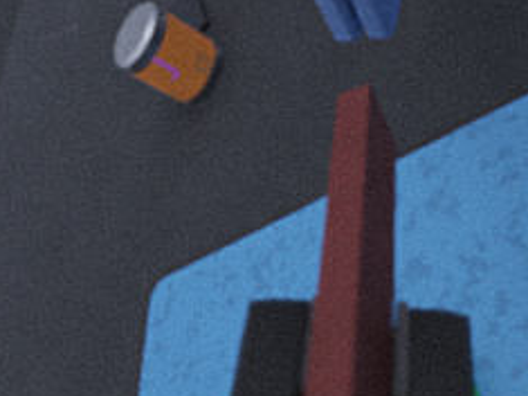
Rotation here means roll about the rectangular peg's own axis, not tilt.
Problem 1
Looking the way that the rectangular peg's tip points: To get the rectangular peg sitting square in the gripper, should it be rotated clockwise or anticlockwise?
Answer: Clockwise
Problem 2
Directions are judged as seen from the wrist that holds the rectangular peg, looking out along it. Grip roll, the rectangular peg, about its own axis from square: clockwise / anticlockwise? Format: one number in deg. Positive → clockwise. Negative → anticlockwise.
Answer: -26
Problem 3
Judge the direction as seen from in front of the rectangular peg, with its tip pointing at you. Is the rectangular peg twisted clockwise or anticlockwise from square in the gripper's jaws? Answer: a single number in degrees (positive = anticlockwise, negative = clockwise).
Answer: -26
